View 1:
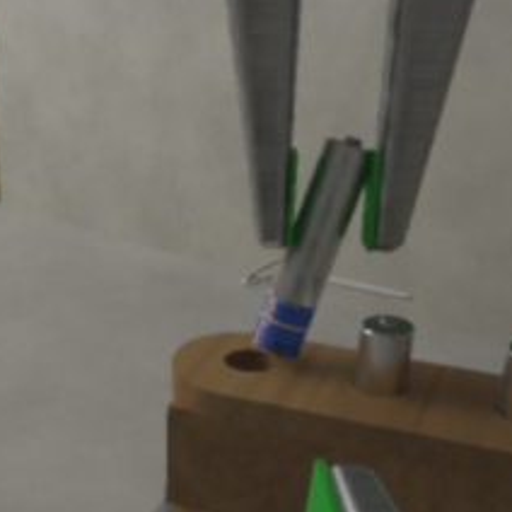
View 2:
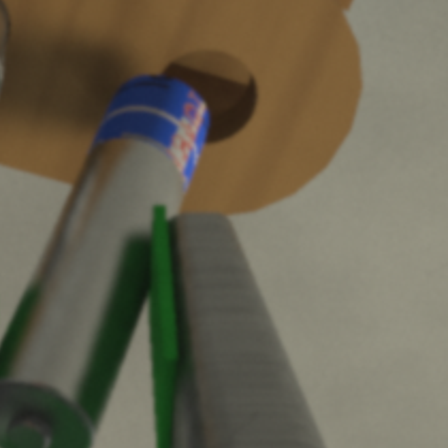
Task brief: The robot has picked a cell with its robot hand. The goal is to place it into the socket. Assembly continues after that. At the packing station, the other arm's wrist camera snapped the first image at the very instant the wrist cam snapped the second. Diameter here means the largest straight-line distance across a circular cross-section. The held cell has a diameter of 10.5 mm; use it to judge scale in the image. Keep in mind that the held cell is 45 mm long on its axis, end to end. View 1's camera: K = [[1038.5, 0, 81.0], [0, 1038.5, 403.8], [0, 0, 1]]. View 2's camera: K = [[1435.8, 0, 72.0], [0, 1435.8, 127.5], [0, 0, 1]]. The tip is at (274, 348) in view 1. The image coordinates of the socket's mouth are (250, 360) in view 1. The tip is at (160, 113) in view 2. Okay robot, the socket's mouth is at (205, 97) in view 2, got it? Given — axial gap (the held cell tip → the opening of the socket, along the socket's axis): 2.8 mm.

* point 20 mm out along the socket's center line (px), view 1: (255, 272)
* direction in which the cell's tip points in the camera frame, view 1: [-0.29, 0.90, 0.32]
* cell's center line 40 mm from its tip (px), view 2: (46, 391)
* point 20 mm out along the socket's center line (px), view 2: (222, 188)
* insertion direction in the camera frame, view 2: [0.00, -0.44, 0.90]
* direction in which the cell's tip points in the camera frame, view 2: [0.29, -0.59, 0.76]
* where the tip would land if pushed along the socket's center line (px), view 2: (159, 102)
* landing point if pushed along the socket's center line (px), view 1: (273, 360)
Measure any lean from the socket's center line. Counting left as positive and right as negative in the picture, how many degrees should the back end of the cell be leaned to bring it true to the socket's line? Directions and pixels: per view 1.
16°
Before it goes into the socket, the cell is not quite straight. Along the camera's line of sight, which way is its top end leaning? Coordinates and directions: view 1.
Away from the camera
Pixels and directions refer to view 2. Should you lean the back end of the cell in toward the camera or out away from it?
toward
